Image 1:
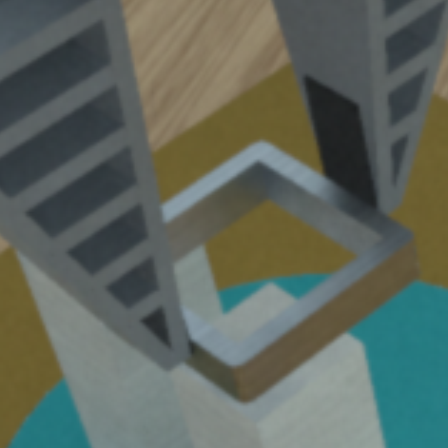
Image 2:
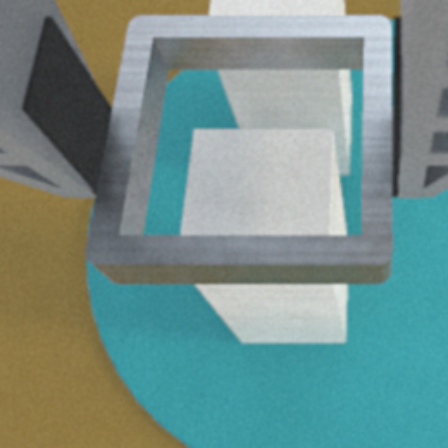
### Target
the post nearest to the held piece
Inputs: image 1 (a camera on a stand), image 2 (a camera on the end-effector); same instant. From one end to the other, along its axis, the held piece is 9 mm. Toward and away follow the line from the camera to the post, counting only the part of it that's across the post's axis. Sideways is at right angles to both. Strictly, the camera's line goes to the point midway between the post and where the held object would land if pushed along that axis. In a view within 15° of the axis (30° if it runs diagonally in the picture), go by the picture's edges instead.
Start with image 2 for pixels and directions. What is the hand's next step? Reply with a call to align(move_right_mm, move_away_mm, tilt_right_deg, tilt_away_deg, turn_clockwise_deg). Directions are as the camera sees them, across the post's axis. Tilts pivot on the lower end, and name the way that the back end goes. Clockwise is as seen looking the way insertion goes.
align(-2.3, 1.0, 0, 0, 0)
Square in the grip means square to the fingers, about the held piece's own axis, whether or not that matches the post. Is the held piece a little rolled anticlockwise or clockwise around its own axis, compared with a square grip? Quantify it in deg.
0°
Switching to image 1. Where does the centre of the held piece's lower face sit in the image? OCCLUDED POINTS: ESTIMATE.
(258, 286)
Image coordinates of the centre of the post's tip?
(263, 350)
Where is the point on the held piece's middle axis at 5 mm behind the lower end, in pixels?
(253, 265)
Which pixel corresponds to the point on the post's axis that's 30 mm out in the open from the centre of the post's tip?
(230, 226)
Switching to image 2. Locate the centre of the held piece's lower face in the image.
(259, 157)
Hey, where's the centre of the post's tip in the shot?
(258, 192)
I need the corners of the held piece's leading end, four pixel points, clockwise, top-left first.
(147, 48), (390, 48), (391, 284), (106, 284)
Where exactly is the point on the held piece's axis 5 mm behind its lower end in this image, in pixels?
(254, 142)
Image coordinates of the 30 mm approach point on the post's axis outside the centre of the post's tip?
(224, 106)
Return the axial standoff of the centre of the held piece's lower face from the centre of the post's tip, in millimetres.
14.2 mm
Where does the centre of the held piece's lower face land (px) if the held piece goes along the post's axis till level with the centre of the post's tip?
(272, 193)
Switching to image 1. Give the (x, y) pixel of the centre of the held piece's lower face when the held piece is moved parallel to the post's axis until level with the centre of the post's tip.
(273, 343)
